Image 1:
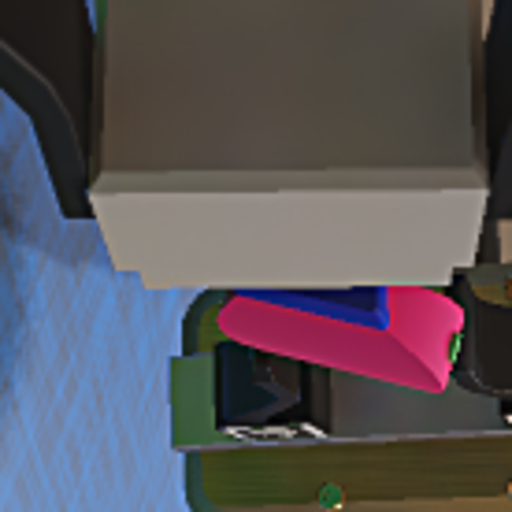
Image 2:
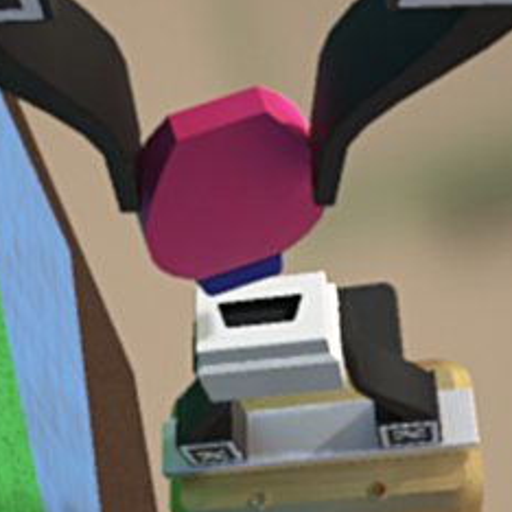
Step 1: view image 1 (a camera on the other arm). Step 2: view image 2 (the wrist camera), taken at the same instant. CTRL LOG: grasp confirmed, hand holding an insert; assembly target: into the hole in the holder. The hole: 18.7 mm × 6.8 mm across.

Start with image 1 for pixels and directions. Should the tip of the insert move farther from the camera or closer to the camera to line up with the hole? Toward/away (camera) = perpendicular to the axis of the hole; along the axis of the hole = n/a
Closer
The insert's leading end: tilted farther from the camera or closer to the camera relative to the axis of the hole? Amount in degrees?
Closer, 9.0°
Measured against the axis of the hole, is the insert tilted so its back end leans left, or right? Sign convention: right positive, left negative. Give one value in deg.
+8.2
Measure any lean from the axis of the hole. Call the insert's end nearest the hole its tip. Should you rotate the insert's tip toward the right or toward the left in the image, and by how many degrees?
Toward the right, 8.2°
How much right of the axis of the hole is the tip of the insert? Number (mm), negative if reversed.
+0.4
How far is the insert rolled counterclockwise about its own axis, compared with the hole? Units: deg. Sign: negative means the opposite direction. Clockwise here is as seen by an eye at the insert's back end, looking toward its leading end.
+16.4
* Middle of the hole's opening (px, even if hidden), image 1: [297, 208]
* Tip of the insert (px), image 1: [304, 266]
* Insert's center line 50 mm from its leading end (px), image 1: [361, 352]
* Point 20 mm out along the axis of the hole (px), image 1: [303, 291]
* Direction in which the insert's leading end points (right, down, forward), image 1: [-0.15, -0.07, -0.99]
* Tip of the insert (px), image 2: [240, 271]
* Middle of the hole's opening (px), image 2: [259, 311]
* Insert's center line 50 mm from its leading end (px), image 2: [219, 128]
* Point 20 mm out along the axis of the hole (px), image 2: [241, 261]
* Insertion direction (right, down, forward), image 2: [0.20, 0.41, 0.89]
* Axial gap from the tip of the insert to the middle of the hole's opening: 22.5 mm
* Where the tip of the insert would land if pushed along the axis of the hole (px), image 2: [260, 327]
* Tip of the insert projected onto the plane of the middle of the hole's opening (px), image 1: [298, 169]
